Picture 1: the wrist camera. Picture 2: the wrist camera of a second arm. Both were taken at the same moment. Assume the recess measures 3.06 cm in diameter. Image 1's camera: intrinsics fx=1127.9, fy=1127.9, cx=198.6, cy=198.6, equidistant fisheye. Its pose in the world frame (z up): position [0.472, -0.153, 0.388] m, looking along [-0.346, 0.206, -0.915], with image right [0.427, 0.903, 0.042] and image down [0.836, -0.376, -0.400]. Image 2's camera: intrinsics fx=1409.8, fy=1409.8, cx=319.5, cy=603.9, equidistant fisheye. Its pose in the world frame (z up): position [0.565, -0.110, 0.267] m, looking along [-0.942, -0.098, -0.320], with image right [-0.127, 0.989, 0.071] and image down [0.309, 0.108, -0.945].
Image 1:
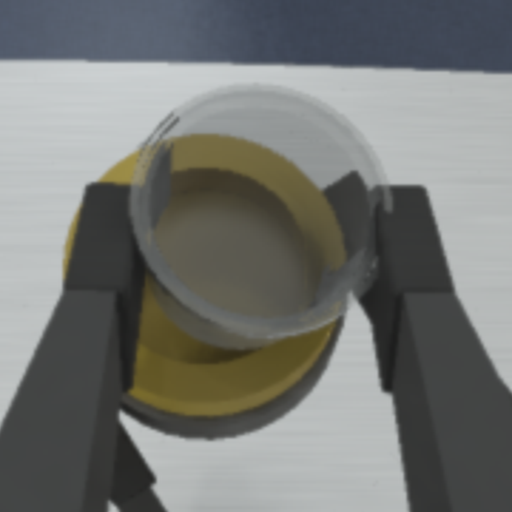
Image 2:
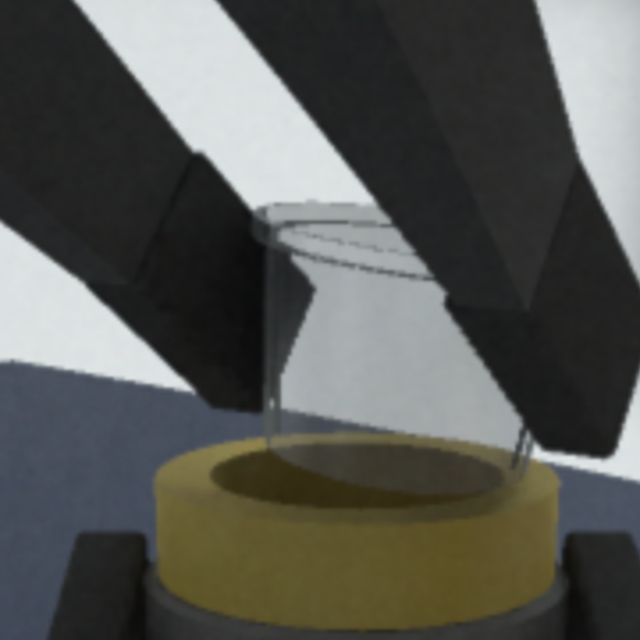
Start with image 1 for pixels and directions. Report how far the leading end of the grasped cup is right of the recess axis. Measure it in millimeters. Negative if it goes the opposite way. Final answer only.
5
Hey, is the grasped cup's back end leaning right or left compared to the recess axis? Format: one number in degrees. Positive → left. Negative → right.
-8
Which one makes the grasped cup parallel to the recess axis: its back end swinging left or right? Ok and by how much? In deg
Left, 8°
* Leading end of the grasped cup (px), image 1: (236, 258)
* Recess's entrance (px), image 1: (204, 263)
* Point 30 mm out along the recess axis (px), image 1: (200, 184)
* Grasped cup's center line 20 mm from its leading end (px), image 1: (261, 209)
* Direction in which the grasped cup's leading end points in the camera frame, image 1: [-0.12, 0.36, 0.93]
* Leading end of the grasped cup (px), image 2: (395, 449)
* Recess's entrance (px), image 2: (357, 472)
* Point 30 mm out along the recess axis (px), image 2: (358, 181)
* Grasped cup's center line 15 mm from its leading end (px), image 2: (415, 304)
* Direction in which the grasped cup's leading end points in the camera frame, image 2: [-0.11, 0.91, 0.40]
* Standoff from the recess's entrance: 3 mm
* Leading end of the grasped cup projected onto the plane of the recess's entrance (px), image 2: (395, 478)
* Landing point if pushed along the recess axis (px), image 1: (236, 265)
